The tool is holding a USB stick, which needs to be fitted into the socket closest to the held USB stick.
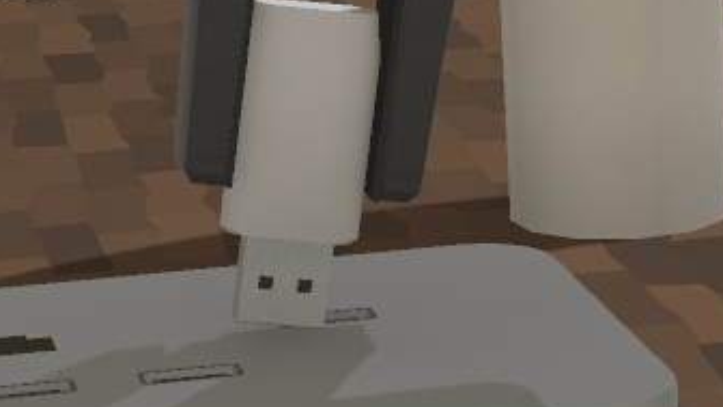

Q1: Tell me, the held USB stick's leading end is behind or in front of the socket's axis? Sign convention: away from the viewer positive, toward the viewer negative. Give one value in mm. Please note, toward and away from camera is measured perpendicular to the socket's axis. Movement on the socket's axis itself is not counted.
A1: -5.5

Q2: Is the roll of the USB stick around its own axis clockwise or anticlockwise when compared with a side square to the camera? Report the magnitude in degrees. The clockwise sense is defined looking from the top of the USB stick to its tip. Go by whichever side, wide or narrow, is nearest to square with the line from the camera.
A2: 10° anticlockwise

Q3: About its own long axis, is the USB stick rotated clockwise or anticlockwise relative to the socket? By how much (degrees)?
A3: 1° clockwise

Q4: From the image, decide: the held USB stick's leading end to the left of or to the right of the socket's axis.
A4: Left

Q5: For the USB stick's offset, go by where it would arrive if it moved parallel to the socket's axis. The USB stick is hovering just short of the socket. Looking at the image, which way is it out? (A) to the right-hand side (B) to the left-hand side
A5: B

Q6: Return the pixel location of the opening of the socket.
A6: (326, 317)

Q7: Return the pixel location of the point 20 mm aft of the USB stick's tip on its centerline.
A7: (295, 176)

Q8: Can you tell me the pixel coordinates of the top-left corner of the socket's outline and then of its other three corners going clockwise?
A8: (279, 317), (367, 308), (374, 317), (284, 326)

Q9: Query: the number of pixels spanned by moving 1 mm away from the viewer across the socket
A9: 1.9

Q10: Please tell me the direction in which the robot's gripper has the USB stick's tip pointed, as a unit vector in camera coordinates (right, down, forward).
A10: [-0.11, 0.98, 0.13]

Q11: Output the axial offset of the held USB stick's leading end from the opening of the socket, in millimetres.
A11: 1.2

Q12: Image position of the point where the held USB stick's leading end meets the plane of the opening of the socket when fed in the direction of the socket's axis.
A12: (278, 330)

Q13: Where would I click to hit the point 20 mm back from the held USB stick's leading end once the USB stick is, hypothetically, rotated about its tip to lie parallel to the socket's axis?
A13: (268, 176)
